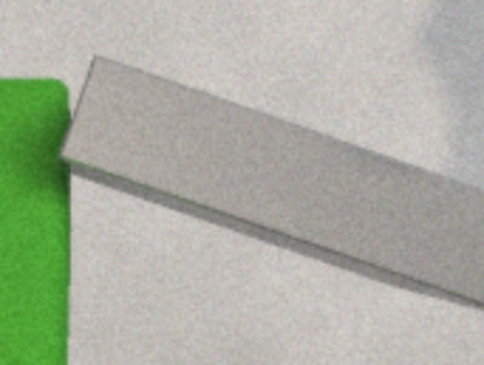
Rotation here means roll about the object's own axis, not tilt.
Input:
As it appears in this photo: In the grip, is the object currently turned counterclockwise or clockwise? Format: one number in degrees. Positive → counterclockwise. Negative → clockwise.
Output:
-19

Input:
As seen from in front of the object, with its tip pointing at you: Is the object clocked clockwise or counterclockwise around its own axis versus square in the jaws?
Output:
counterclockwise

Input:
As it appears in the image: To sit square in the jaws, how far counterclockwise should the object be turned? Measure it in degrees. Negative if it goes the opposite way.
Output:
19

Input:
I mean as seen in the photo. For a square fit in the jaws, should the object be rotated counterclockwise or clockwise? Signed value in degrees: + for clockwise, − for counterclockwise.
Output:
-19

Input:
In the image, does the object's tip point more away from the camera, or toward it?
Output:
away
